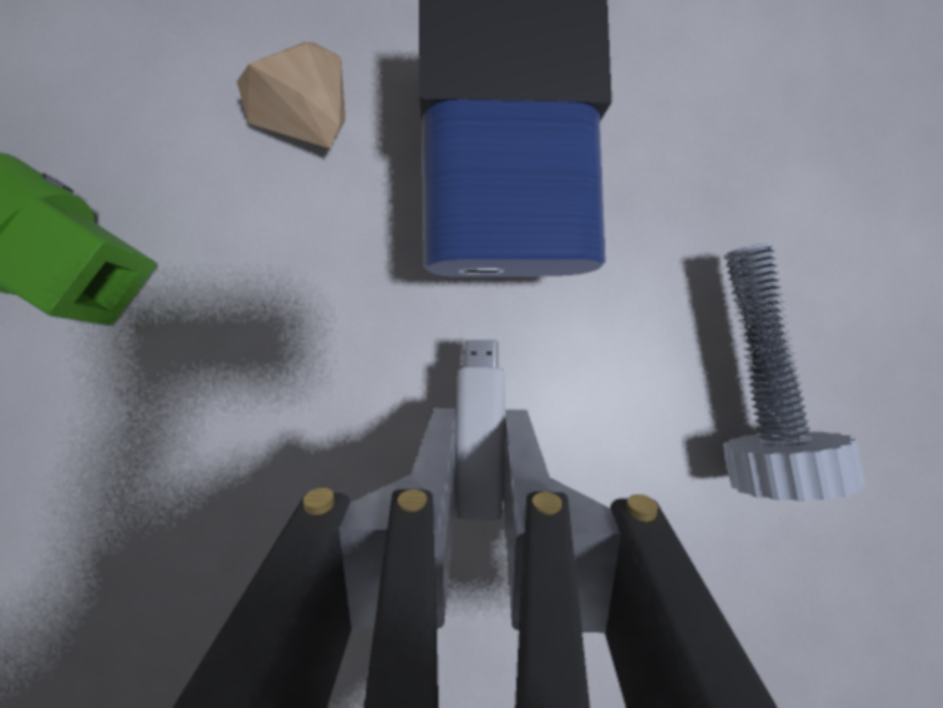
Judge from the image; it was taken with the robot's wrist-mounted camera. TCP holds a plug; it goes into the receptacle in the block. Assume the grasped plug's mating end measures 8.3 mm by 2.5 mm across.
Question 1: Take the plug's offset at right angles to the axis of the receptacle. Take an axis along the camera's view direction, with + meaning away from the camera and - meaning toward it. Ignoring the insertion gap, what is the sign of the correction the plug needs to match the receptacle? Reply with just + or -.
-

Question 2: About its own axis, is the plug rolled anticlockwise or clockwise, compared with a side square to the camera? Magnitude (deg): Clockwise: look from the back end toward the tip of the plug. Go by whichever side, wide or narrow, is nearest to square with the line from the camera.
Anticlockwise, 2.0°

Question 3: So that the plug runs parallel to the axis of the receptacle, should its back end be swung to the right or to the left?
Right

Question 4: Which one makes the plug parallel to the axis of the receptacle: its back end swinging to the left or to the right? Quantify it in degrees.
Right, 1.9°
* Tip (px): (481, 340)
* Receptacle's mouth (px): (481, 271)
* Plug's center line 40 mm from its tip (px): (479, 513)
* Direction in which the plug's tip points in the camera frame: [0.02, -0.99, 0.16]
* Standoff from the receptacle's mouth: 15.9 mm
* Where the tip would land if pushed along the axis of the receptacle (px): (480, 275)
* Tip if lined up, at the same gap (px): (482, 338)
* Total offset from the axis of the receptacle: 4.5 mm
